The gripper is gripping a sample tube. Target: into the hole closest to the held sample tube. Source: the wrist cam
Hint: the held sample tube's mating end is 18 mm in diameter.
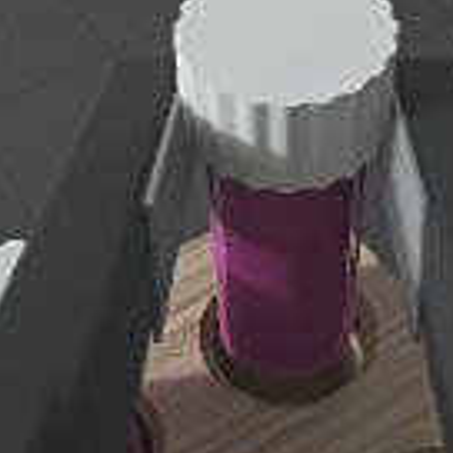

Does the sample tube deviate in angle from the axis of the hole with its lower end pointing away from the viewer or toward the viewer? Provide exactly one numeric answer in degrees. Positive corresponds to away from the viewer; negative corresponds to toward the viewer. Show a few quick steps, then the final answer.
If it were straight, the sample tube would be seen about 33° from end-on
It's seen about 33° from end-on
Its upper end leans 33 - 33 = 0°
Answer: 0

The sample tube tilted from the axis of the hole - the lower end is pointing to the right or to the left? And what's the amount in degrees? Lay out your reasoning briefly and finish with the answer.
Lower end at (286, 327)
50 mm back along its center line: (286, 64)
If it were straight, that would be at (286, 65)
The difference has a component of 0.1 px to the left
At about 9.69 px/mm, that's 0.1 / 9.69 = 0.0 mm
Its upper end leans asin(0.0 / 50) = 0° that way
Answer: 0°
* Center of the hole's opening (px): (288, 333)
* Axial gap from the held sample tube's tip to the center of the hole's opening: 1.2 mm
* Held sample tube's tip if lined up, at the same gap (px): (288, 328)
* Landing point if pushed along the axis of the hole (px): (286, 332)
